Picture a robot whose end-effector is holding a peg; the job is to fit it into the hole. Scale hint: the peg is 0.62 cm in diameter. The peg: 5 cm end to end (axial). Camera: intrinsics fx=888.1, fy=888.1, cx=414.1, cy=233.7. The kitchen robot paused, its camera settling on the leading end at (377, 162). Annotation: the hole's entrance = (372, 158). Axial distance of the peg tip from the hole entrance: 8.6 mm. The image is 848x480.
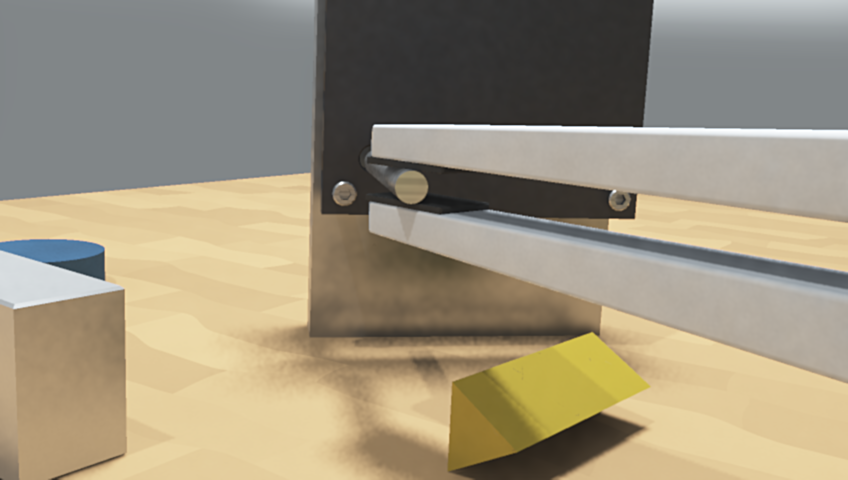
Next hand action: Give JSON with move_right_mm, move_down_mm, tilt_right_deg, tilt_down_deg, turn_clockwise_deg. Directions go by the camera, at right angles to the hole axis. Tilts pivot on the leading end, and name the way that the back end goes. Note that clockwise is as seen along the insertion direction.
{"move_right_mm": 0.0, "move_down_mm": 0.0, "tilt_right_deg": 0, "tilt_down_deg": 0, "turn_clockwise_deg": 0}

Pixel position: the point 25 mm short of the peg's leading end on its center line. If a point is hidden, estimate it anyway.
(392, 173)

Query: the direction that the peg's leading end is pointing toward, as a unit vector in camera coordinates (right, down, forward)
[-0.17, -0.17, 0.97]

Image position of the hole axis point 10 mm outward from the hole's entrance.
(377, 162)

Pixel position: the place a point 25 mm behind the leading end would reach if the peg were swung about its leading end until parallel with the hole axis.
(392, 173)

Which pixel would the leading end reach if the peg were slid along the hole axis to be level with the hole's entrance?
(372, 158)
